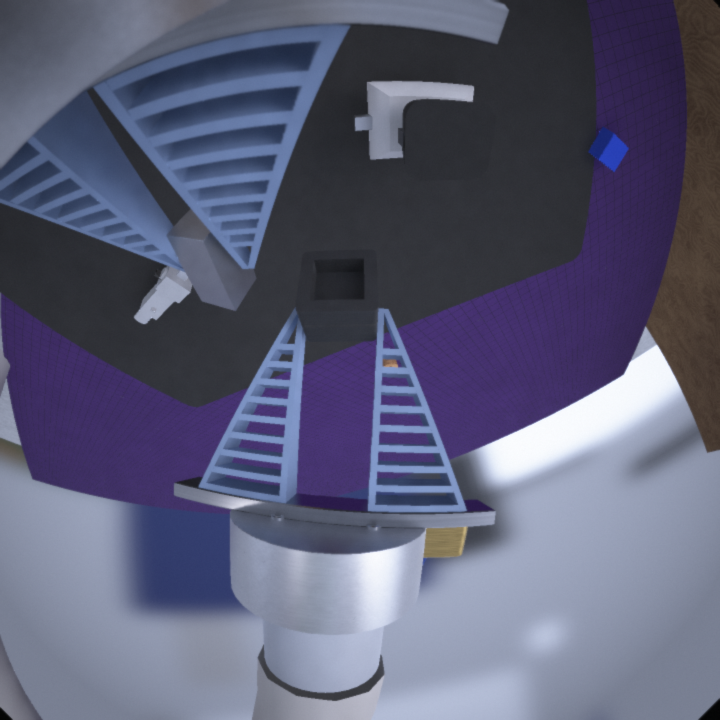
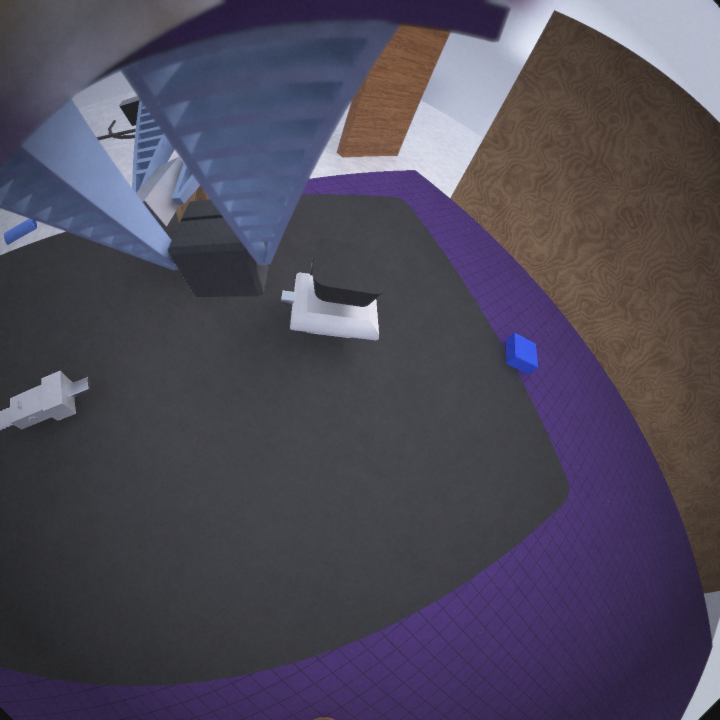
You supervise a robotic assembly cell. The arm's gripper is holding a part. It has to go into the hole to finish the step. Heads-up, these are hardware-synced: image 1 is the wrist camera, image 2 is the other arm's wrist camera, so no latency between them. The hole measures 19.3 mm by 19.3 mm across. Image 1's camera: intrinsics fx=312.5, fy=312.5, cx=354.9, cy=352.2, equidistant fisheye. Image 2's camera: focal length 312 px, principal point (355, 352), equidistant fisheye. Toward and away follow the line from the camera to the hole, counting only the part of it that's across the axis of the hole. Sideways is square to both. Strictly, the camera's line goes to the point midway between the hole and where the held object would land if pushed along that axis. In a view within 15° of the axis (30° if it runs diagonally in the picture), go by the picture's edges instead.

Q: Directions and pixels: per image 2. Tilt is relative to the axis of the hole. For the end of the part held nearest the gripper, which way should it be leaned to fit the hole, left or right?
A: left
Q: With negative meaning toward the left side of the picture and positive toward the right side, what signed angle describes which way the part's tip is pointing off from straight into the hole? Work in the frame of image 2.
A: -4°
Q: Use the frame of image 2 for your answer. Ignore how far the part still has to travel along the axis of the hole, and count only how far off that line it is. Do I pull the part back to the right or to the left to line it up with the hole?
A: right
